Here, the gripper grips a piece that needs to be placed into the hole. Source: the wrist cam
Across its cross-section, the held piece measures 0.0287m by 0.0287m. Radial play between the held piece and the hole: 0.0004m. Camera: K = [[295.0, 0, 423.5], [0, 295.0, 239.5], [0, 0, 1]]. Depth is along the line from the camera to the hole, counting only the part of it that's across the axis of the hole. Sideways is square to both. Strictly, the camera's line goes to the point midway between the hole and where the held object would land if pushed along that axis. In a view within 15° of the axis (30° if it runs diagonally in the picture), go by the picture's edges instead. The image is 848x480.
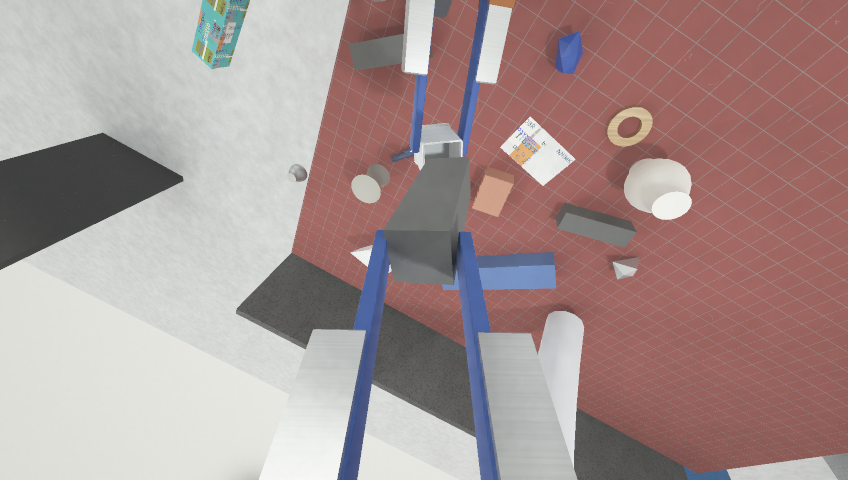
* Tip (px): (449, 177)
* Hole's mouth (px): (443, 161)
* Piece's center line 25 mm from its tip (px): (444, 192)
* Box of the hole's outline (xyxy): [424, 141, 461, 180]
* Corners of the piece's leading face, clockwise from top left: (427, 158), (469, 156), (470, 196), (431, 196)
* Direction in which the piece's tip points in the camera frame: [0.21, -0.54, 0.82]
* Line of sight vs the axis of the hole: 24 degrees
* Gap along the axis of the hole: 32.7 mm
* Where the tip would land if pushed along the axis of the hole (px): (439, 161)

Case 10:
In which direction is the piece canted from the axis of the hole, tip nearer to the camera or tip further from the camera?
Further

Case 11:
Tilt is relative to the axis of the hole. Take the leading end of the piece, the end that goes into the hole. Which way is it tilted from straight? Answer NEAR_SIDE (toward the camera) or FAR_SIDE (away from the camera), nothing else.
FAR_SIDE

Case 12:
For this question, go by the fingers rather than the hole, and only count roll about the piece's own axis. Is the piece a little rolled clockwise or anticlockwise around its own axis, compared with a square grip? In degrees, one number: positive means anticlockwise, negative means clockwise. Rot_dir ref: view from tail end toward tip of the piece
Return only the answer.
7

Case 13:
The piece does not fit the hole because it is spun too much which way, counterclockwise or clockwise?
counterclockwise

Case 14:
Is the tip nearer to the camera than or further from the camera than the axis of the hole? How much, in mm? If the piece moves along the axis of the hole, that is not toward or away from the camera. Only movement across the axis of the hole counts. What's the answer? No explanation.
1.8 mm nearer

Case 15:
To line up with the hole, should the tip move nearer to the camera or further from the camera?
Further

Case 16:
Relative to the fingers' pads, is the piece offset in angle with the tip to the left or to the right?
Right
